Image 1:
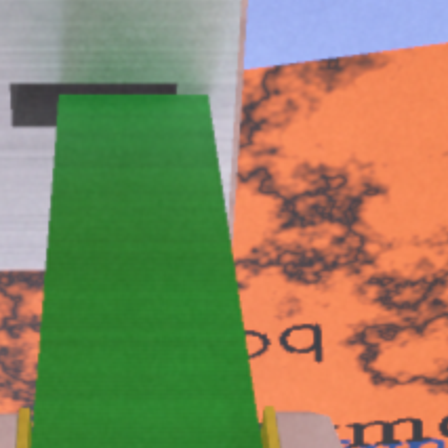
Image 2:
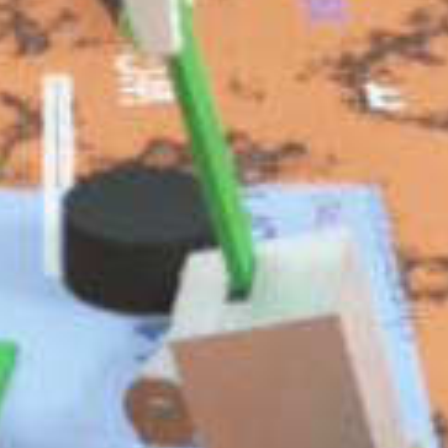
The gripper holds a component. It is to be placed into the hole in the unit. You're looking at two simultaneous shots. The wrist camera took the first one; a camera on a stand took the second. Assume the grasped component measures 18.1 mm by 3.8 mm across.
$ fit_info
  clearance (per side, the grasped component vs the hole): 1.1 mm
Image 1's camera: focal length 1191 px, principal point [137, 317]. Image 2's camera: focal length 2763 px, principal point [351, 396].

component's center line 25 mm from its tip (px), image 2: [216, 176]
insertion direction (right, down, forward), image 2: [0.23, 0.83, 0.50]
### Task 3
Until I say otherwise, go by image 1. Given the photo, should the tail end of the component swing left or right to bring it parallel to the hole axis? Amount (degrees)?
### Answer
0.0°
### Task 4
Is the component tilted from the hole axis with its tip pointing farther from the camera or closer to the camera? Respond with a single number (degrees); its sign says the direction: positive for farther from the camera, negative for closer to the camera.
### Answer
0.0
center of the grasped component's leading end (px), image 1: [133, 108]
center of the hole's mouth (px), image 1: [93, 105]
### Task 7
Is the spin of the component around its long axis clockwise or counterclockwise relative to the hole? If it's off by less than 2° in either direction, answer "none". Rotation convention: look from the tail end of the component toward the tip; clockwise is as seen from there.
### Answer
none
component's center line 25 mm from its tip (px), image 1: [137, 213]
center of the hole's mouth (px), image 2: [240, 280]
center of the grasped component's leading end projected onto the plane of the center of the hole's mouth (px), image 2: [244, 270]
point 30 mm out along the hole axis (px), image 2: [207, 167]
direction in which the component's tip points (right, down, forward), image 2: [0.23, 0.83, 0.50]
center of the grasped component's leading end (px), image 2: [244, 269]
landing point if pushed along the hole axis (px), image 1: [133, 107]
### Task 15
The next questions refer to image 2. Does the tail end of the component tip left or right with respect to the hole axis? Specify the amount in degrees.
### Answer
0.0°
